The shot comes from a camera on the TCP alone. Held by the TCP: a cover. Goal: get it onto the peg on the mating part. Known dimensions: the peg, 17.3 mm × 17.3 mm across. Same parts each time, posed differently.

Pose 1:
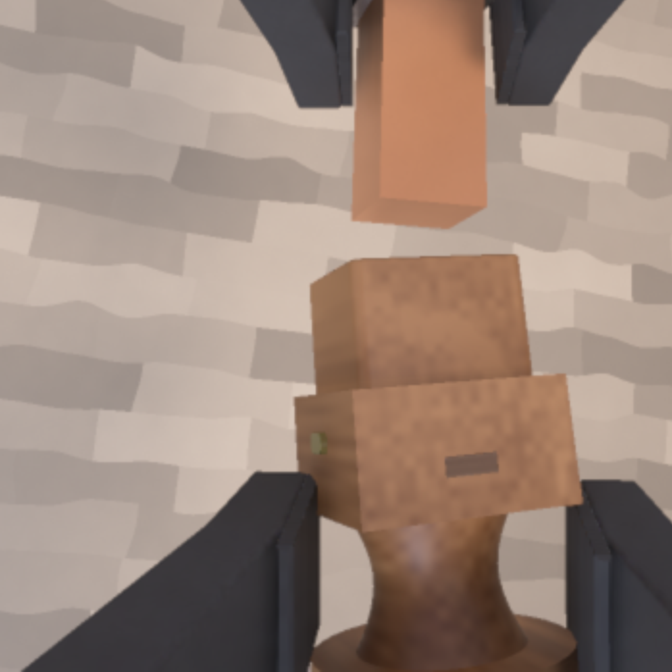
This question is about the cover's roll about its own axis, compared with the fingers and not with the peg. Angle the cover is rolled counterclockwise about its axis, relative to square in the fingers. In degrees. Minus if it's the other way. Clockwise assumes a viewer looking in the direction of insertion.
-21.7
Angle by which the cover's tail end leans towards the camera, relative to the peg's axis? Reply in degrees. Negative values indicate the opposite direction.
-2.2
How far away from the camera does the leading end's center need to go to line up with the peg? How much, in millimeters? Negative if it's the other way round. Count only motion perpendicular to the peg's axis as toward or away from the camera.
15.3
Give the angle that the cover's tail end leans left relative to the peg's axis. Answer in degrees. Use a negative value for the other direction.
-5.7
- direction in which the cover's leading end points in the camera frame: [-0.08, -0.96, 0.26]
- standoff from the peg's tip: 11.7 mm

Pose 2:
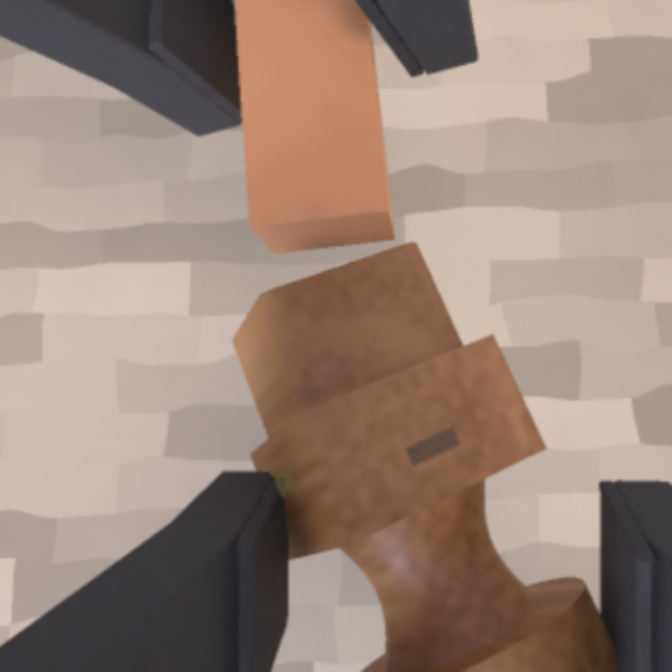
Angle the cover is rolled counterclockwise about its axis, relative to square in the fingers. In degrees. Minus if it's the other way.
-23.1
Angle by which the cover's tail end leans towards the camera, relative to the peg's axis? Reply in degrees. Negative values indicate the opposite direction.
2.1
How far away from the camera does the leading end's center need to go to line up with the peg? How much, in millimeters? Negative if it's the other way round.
-12.9
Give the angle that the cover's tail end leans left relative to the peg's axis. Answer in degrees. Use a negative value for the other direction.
-17.3
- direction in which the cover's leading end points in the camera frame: [-0.40, -0.87, 0.30]
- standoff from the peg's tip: 5.4 mm

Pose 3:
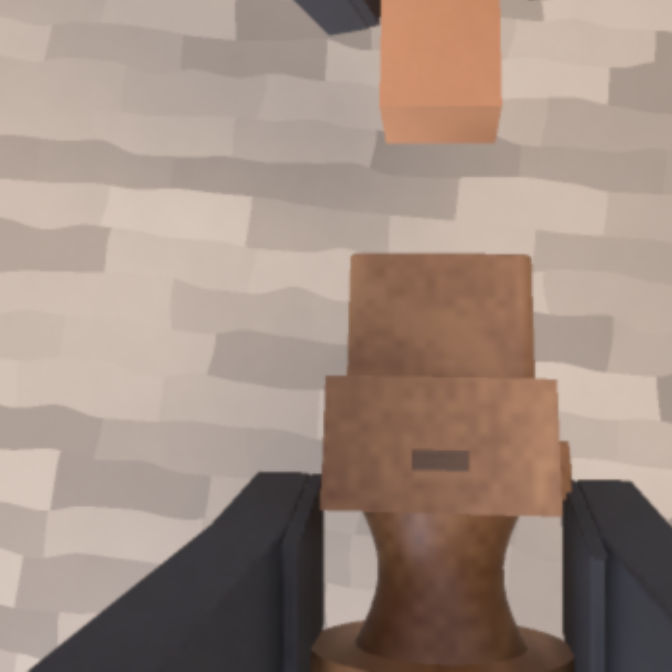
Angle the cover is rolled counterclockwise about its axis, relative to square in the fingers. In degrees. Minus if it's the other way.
0.0
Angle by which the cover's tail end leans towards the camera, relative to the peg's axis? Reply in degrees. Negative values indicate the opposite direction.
0.0
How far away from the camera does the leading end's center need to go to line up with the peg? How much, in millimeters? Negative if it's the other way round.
0.0
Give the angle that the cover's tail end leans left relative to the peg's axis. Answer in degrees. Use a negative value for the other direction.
0.0
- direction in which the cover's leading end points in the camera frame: [0.02, -0.95, 0.30]
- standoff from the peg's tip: 21.6 mm

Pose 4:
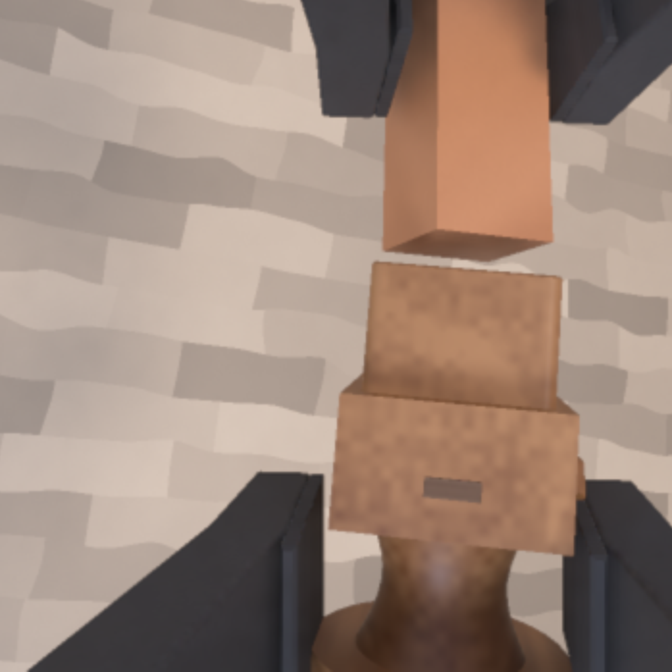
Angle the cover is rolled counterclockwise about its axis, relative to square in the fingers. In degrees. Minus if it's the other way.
0.3
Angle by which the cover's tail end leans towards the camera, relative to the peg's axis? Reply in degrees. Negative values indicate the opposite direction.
-7.9
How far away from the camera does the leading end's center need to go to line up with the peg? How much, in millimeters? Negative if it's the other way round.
0.1
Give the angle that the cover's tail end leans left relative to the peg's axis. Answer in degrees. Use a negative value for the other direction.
4.3
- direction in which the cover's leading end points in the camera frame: [0.08, -0.98, 0.15]
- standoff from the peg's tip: 3.4 mm

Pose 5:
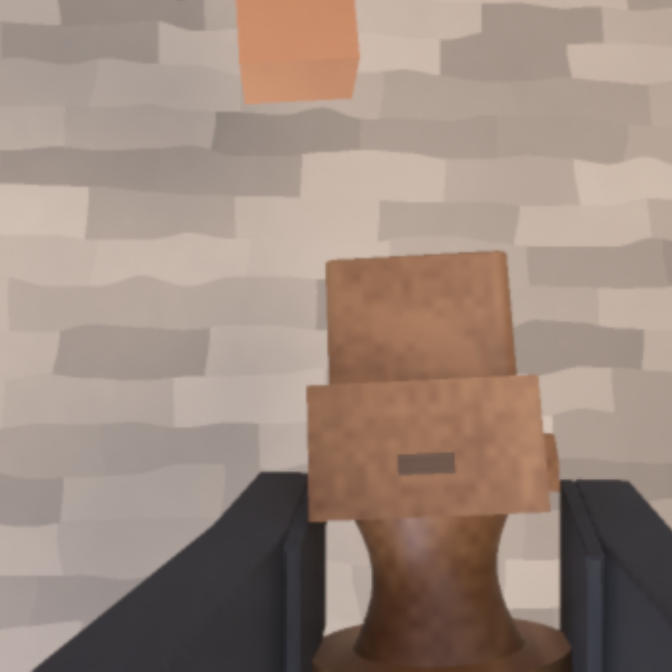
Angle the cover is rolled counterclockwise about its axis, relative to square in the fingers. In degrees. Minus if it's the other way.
0.0
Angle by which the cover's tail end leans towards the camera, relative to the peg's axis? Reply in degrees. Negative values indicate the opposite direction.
0.2
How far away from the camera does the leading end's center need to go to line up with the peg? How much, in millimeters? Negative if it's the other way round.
1.1
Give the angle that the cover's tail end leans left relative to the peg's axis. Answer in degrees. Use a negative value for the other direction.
2.6
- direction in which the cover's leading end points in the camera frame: [-0.04, -0.96, 0.28]
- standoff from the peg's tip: 30.3 mm

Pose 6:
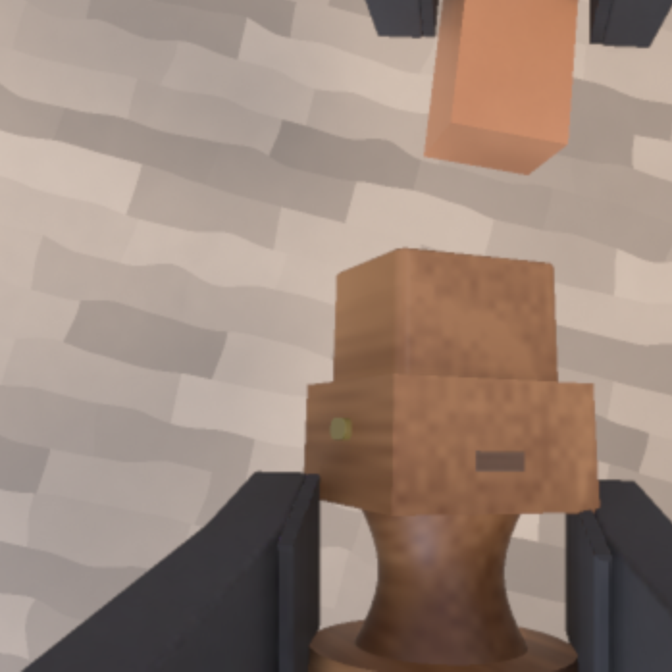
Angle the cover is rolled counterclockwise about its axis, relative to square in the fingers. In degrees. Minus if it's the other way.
-27.1
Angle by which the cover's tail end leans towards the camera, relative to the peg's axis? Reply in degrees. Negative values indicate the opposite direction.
-1.0
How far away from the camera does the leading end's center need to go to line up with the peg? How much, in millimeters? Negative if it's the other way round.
1.5
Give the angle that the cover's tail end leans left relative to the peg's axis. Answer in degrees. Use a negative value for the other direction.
-6.3
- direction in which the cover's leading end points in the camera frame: [0.02, -0.95, 0.30]
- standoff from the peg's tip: 19.0 mm

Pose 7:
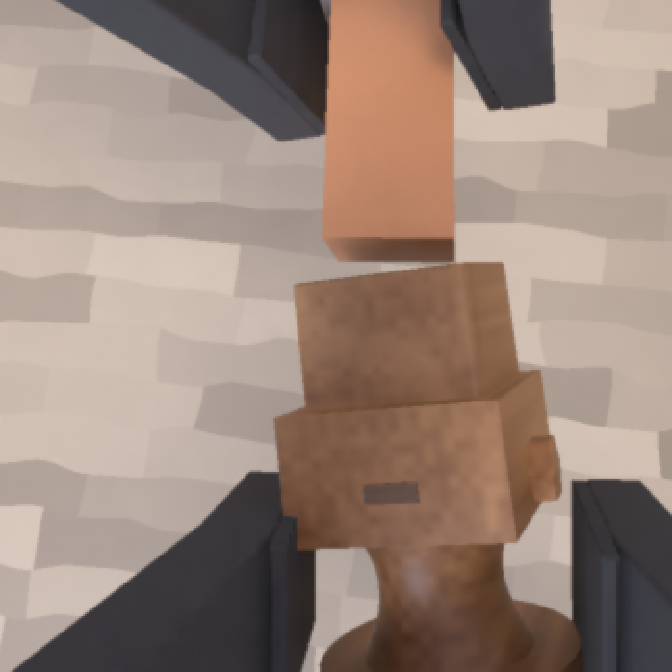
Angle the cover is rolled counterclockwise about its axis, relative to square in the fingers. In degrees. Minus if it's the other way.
15.0
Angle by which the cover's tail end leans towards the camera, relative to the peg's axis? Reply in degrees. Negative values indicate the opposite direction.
-8.5
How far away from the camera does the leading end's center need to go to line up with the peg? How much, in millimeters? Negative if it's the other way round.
0.6
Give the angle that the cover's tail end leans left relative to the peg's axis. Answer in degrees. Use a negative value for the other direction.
-7.8
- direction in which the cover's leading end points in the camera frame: [-0.12, -0.98, 0.16]
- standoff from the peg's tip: 3.1 mm

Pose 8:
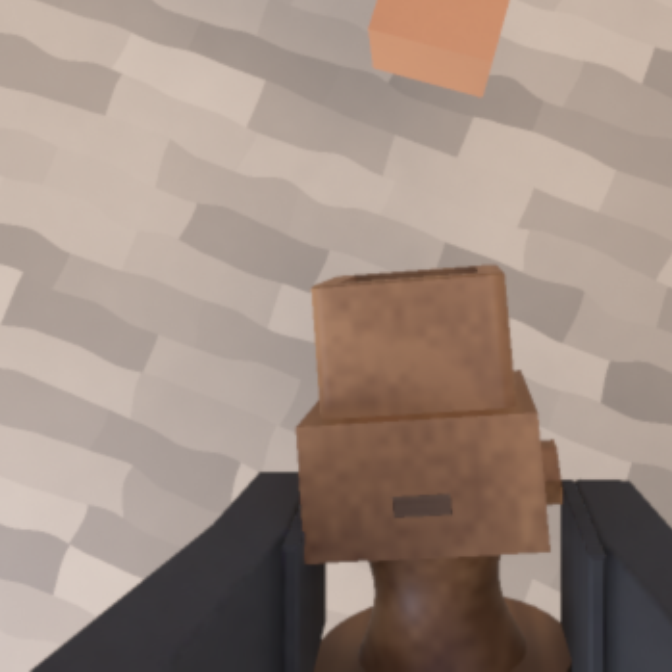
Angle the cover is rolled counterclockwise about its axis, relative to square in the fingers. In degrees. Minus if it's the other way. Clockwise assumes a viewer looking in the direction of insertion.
1.4
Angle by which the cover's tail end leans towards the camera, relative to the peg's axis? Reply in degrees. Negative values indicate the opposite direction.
-7.0
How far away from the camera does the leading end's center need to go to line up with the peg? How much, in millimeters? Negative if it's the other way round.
2.2
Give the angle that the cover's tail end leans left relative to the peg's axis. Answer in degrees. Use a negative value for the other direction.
-20.8
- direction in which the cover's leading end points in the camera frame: [-0.08, -0.99, 0.09]
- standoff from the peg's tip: 29.5 mm
